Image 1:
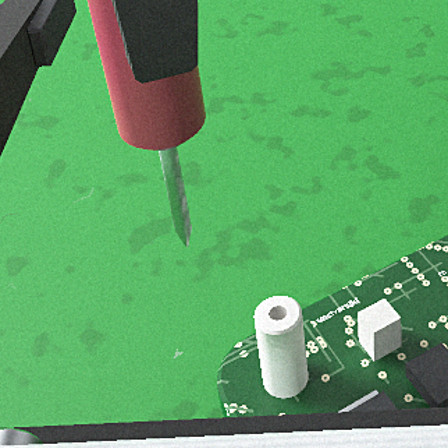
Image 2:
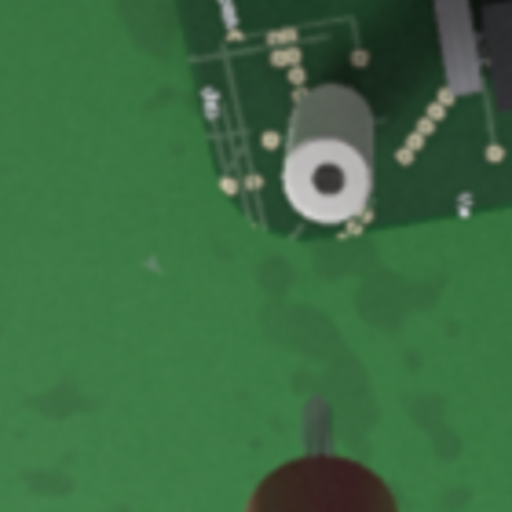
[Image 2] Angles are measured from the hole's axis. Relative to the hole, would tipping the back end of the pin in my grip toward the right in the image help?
No
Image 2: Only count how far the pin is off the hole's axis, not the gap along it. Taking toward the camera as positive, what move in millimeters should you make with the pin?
12 mm
